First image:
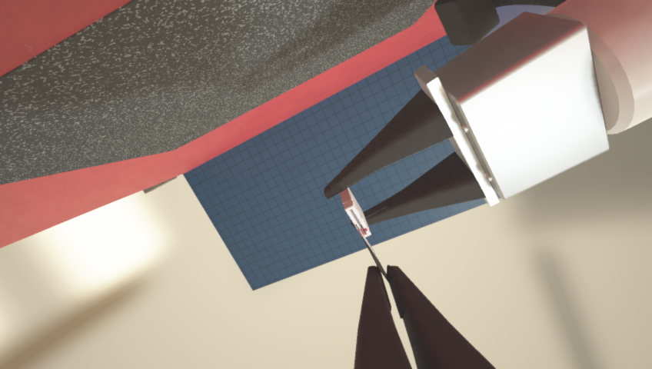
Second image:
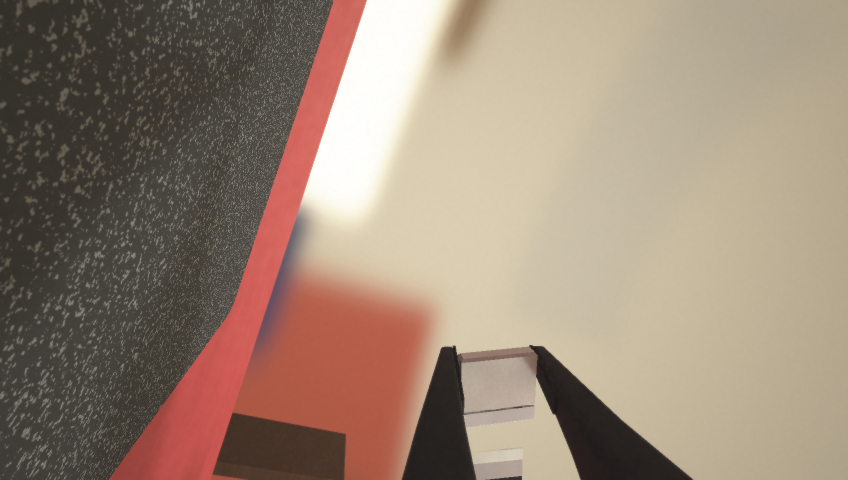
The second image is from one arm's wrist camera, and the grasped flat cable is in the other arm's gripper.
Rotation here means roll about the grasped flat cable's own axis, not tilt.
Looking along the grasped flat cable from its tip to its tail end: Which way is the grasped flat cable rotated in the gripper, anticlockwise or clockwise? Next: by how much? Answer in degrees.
clockwise, 30°
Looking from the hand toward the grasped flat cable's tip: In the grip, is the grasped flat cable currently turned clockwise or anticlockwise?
anticlockwise
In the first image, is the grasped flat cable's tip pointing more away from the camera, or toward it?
away
